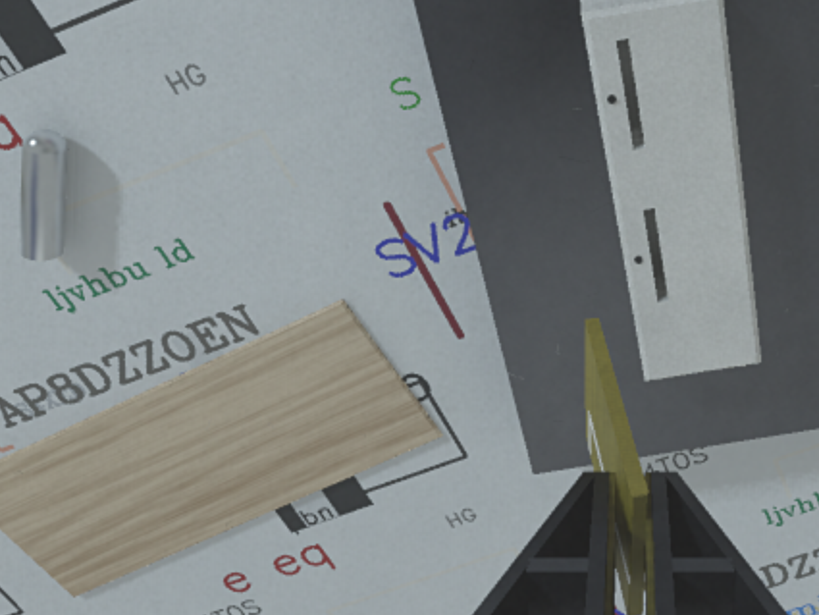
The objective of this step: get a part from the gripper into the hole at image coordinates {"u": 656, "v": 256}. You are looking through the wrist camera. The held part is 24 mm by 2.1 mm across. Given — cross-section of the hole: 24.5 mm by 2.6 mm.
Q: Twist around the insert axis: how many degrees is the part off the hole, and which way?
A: 8.6°, clockwise

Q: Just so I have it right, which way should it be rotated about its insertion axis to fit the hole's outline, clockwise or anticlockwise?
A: Anticlockwise

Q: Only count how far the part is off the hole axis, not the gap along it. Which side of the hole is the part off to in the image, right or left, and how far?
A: Left, 14.4 mm

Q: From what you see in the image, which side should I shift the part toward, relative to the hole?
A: The right

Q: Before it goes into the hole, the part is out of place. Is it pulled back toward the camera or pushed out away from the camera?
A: Pulled back

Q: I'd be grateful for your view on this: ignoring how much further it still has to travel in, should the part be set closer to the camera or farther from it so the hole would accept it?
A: farther

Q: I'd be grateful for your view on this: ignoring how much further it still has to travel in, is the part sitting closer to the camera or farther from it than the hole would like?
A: closer

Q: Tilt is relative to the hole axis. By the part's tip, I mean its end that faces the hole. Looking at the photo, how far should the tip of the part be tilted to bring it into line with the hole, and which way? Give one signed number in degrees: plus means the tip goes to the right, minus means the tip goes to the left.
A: 8.2°

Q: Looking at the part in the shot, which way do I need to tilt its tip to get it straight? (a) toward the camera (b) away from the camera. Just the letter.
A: b
